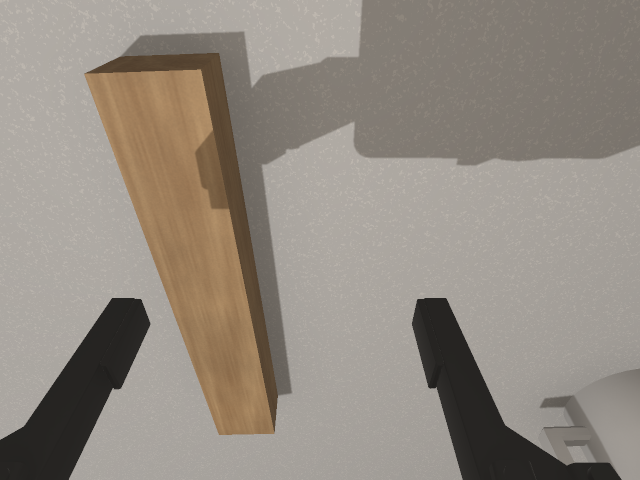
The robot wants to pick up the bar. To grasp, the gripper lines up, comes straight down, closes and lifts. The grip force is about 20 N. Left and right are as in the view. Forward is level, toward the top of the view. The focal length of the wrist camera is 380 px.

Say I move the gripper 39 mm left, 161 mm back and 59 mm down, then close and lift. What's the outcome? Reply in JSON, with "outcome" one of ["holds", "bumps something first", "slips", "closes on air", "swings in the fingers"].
{"outcome": "holds"}

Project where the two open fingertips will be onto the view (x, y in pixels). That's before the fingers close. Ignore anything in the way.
(185, 416) and (300, 416)

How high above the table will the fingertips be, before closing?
14 mm

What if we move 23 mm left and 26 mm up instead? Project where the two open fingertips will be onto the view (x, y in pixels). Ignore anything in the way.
(1, 396) and (335, 395)

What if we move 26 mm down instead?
(174, 254) and (398, 254)

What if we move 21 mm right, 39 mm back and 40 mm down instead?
(254, 306) and (430, 306)

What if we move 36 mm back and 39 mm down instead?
(203, 301) and (382, 301)

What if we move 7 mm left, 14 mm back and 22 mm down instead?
(159, 291) and (374, 291)

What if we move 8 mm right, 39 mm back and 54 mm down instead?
(231, 282) and (395, 282)

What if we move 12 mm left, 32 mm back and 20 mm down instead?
(156, 331) and (358, 330)
